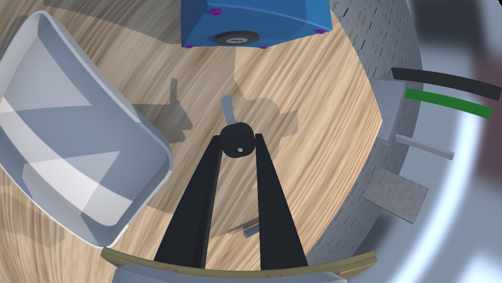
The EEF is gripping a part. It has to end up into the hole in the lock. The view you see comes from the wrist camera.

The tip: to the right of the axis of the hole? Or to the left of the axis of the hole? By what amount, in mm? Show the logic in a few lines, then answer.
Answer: Tip at (225,95), hole at (236,40)
Gap along the axis ≈ 38.5 mm
Pushed straight in, it lands at (222,43)
Its miss has a component of 14.8 px left
Scale that way ≈ 1.43 px/mm
Offset = 14.8 / 1.43 = 10.3 mm
So: Left, 10.3 mm
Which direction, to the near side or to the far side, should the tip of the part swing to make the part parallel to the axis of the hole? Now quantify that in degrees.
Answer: Near side, 6°
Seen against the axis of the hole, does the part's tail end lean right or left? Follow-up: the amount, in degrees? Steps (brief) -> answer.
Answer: Tip at (225,95)
30 mm back along its center line: (235,134)
If it were straight, that would be at (228,134)
The difference has a component of 7.3 px right
At about 1.32 px/mm, that's 7.3 / 1.32 = 5.5 mm
Its tail end leans asin(5.5 / 30) = 11° that way, so its tip points left
So: Right, 11°
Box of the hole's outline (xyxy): [230, 39, 243, 41]
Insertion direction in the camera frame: [-0.05, -0.94, -0.33]
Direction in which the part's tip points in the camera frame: [-0.25, -0.94, -0.24]
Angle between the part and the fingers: 69°
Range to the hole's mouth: 13.0 cm
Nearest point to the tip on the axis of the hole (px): (240,94)
